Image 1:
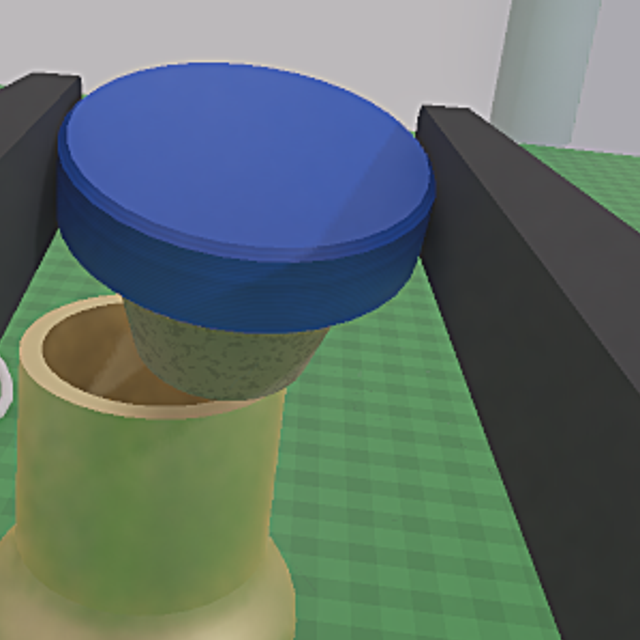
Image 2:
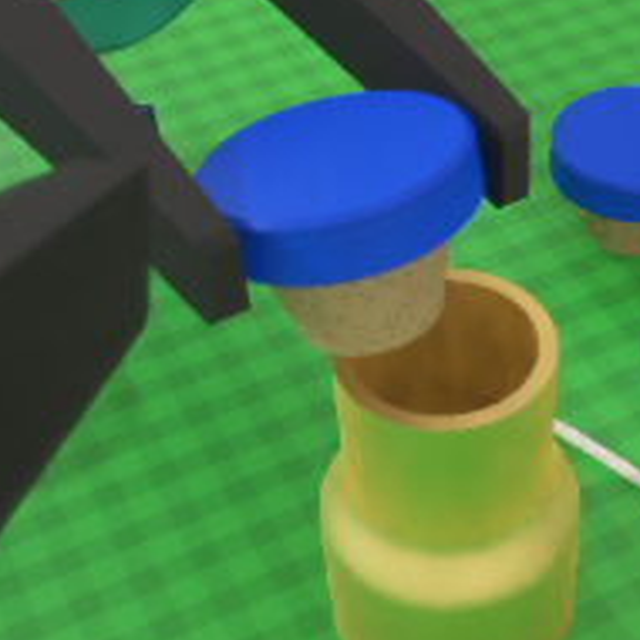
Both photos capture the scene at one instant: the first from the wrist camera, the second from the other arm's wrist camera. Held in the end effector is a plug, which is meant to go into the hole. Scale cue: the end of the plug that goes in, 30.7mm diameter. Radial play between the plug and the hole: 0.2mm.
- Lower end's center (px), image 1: [222, 337]
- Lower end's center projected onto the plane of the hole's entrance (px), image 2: [374, 340]
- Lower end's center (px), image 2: [372, 314]
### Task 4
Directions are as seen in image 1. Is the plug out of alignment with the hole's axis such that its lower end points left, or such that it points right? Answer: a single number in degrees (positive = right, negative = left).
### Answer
-1
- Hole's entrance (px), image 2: [443, 344]
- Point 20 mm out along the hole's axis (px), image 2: [440, 252]
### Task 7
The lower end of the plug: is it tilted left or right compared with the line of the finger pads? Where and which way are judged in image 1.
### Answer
Left
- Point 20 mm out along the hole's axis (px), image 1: [165, 211]
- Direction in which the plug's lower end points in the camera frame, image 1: [-0.12, 0.83, 0.55]
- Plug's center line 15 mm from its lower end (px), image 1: [236, 243]
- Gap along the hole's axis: 6.0 mm
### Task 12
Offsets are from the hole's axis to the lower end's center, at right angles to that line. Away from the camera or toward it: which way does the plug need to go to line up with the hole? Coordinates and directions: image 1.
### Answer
away
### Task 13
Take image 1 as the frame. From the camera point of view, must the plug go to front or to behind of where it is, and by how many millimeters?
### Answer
To behind, 7.2 mm
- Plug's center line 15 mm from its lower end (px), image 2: [351, 233]
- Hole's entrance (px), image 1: [156, 348]
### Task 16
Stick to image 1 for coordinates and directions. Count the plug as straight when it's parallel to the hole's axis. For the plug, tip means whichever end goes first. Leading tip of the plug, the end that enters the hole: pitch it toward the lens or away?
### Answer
Toward the lens
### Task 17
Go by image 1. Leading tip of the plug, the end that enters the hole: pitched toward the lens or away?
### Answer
Away
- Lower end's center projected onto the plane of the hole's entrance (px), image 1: [218, 378]
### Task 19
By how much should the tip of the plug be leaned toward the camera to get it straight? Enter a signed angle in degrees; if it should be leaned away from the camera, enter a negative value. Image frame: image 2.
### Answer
-12°
